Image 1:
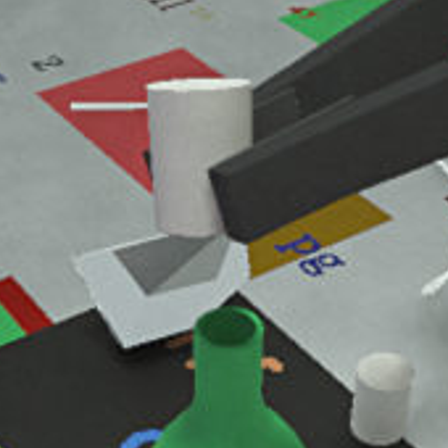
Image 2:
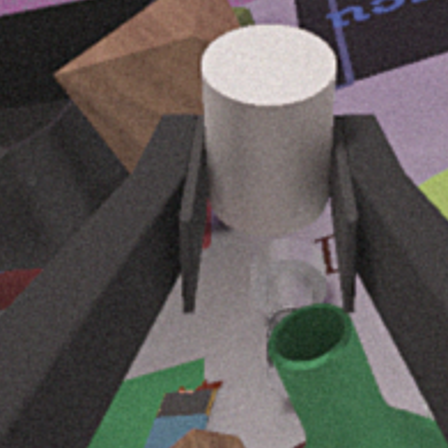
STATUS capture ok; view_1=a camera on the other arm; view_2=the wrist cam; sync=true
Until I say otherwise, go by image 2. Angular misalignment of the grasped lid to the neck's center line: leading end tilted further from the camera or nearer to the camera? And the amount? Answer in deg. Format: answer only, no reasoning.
Further, 14 degrees
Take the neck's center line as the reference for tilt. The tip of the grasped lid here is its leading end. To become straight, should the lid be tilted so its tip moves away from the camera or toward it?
It should be tilted so its tip moves toward the camera.
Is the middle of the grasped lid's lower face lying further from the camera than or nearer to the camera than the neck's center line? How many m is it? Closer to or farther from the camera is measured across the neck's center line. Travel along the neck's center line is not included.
Further, 0.0035 m
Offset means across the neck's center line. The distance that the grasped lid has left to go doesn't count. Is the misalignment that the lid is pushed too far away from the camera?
Yes
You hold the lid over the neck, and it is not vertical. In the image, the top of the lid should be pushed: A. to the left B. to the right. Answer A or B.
A
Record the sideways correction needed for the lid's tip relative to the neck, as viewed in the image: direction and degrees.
Right, 16°
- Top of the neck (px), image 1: [228, 327]
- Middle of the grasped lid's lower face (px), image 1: [204, 225]
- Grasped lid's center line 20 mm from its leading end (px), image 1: [199, 111]
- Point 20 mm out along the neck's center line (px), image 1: [227, 244]
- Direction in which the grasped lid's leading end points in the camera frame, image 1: [0.04, 0.90, 0.44]
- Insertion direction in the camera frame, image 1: [0.01, 0.68, 0.74]
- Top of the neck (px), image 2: [309, 334]
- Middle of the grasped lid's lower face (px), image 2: [268, 193]
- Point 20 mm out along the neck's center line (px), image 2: [268, 236]
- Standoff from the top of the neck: 0.0248 m
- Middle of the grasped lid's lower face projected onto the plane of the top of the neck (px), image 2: [318, 314]
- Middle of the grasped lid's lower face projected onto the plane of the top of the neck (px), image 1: [206, 330]
